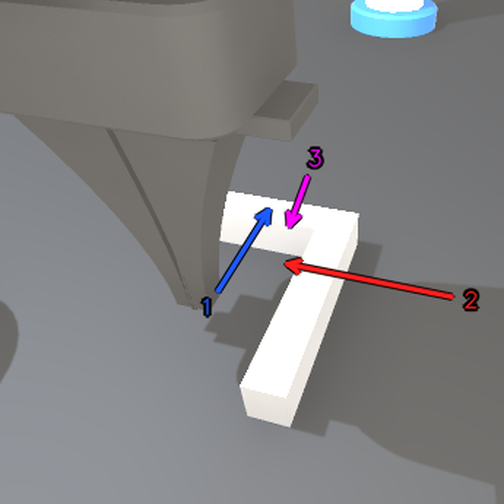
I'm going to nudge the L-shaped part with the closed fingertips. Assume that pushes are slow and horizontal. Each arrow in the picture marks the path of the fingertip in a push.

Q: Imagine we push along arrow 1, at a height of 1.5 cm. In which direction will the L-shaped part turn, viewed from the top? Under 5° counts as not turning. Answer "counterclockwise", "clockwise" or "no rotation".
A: clockwise
